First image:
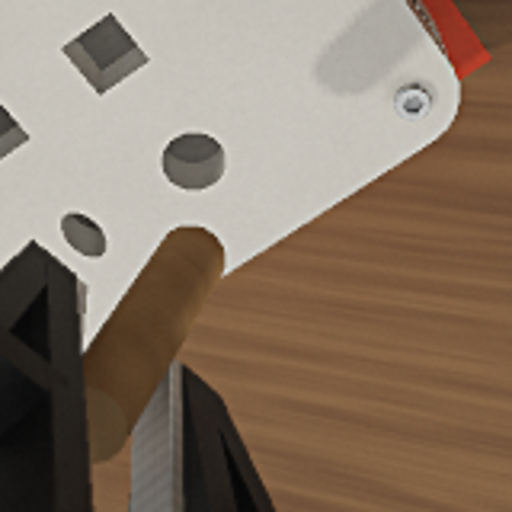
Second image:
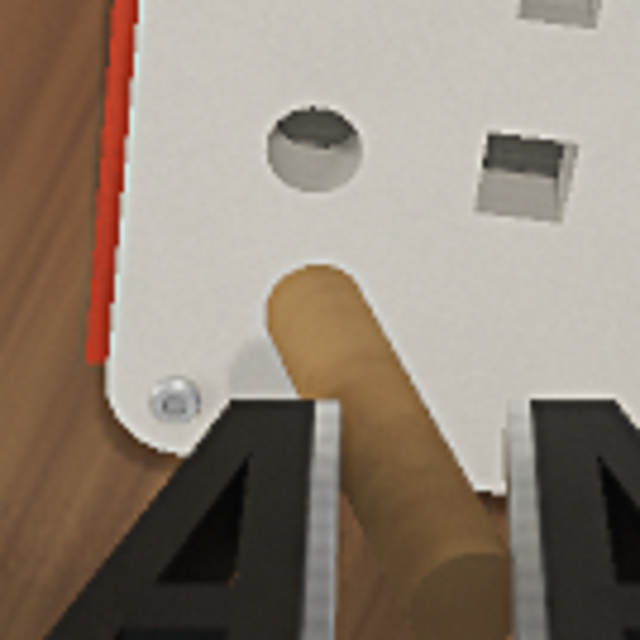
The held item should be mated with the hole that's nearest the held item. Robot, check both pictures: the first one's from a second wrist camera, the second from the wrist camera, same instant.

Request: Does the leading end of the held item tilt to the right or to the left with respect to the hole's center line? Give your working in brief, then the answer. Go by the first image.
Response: Leading end at (192, 257)
30 mm back along its center line: (105, 393)
If it were straight, that would be at (198, 441)
The difference has a component of 90.3 px to the left
At about 12.44 px/mm, that's 90.3 / 12.44 = 7.3 mm
Its back end leans asin(7.3 / 30) = 14° that way, so its leading end points to the right
=> Right

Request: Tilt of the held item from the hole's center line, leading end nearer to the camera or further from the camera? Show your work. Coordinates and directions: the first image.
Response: Leading end at (192, 257)
30 mm back along its center line: (105, 393)
If it were straight, that would be at (198, 441)
The difference has a component of 42.4 px nearer to the camera
At about 10.22 px/mm, that's 42.4 / 10.22 = 4.1 mm
Its back end leans asin(4.1 / 30) = 8° that way, so its leading end points further from the camera
=> Further
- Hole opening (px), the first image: (193, 161)
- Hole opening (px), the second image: (314, 150)
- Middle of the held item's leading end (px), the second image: (313, 310)
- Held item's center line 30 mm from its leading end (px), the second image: (439, 551)
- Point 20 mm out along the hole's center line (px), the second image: (304, 296)
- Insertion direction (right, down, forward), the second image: [0.00, -0.59, 0.81]
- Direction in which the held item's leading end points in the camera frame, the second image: [-0.27, -0.50, 0.82]
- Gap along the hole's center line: 21.9 mm
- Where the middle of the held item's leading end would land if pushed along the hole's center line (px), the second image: (323, 150)
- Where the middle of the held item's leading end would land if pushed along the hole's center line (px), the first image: (189, 158)
